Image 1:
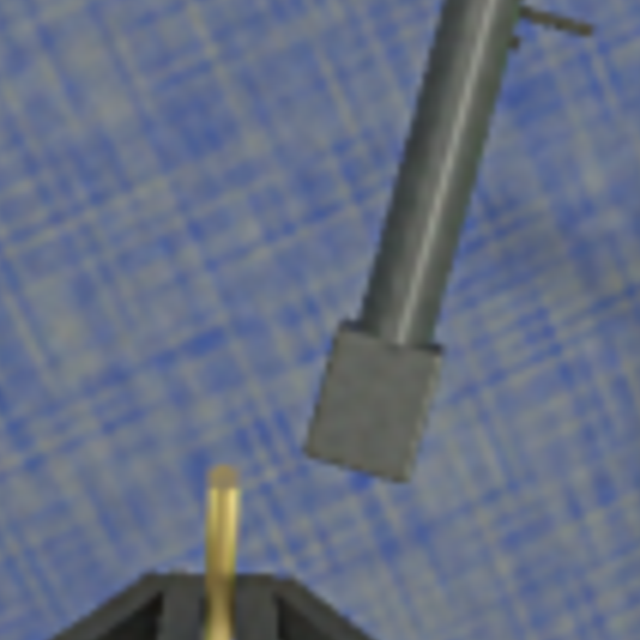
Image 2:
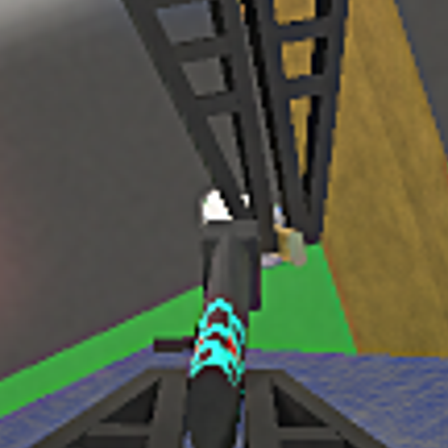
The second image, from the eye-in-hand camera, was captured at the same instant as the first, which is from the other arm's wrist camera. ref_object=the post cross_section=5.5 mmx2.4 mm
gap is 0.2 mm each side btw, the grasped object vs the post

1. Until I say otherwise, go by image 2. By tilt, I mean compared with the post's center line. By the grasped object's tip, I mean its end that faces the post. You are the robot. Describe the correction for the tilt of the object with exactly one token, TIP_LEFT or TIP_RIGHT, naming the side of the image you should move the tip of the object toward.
TIP_LEFT
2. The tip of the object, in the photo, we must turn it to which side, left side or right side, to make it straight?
left
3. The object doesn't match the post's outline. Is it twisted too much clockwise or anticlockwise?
clockwise
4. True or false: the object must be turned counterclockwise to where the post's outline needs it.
True
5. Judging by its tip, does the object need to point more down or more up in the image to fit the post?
down
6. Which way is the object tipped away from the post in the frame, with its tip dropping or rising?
rising
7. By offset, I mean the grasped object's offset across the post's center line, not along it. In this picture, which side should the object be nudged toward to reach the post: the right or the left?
It should be nudged toward the right.
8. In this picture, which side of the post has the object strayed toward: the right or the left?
It has strayed toward the left.
